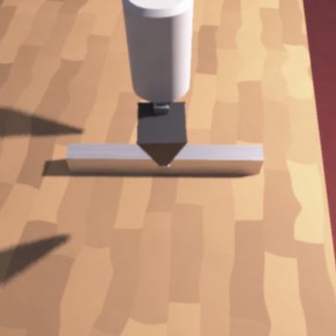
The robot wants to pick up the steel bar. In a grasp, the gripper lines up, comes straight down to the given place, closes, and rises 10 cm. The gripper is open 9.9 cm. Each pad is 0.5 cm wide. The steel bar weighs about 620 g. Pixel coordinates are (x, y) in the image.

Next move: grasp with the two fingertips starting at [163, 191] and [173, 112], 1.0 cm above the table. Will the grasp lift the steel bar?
Yes.
